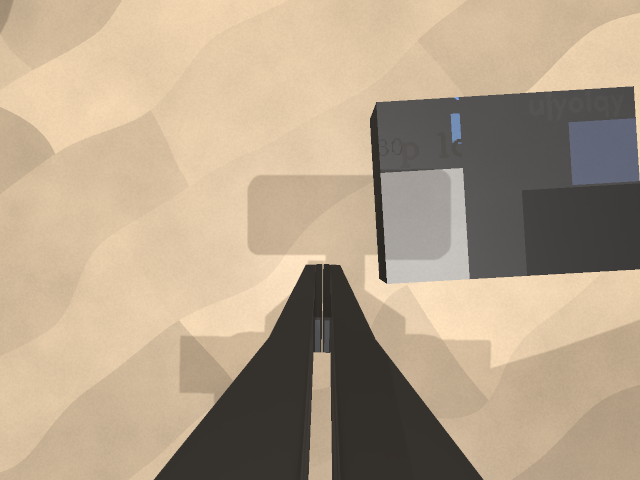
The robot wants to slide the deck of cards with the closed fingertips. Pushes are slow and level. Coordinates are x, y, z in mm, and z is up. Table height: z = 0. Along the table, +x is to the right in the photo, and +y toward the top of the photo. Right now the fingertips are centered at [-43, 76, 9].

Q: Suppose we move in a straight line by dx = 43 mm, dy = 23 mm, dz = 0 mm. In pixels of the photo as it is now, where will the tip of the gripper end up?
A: [442, 215]

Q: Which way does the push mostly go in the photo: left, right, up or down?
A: right

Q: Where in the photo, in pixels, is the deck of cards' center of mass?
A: [497, 189]

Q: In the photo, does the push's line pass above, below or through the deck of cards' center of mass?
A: Through it

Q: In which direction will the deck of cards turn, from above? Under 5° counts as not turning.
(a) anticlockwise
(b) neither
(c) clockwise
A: b
